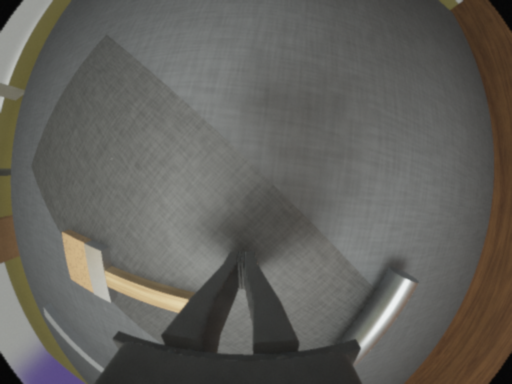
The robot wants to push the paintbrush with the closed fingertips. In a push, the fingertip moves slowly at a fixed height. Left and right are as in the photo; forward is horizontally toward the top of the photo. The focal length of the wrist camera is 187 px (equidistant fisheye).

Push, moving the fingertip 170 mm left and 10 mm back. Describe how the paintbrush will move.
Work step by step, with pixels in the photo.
The push goes from [242, 264] to [83, 252].
In the photo, it goes mostly left.
The center of mass is at [107, 275].
The push's line passes above the center of mass.
Pushing left, above the center of mass, turns it counterclockwise.
Answer: It slides, and turns counterclockwise by about 20° (seen from above).
